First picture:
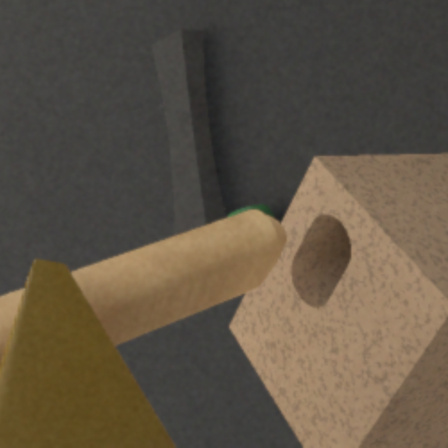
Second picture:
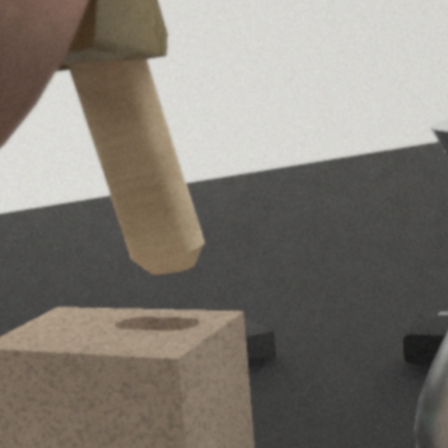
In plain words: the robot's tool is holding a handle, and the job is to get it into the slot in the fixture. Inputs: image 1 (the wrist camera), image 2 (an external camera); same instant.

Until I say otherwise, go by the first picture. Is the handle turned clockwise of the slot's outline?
Yes.
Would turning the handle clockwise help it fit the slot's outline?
No.
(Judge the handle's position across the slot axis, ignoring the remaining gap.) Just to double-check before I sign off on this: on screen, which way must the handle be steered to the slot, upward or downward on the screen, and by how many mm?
Downward, 3.5 mm
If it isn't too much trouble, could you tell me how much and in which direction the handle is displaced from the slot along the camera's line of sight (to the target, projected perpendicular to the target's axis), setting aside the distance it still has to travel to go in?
2.3 mm toward the camera
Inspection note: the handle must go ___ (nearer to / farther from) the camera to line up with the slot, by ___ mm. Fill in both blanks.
Farther from, 2.3 mm
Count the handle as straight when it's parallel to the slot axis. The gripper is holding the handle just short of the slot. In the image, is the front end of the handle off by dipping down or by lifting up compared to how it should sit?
up
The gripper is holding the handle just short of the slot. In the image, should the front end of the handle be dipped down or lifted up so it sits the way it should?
down
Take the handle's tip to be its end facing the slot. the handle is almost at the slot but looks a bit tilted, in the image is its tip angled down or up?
its tip is angled up.
